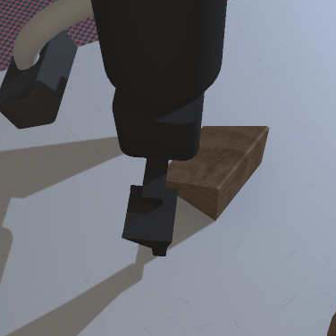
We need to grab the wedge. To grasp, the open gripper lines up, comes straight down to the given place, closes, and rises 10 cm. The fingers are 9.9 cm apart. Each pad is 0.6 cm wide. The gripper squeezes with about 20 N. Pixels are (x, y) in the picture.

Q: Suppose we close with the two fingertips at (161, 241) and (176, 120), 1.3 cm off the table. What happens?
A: It slips out of the fingers as they lift.
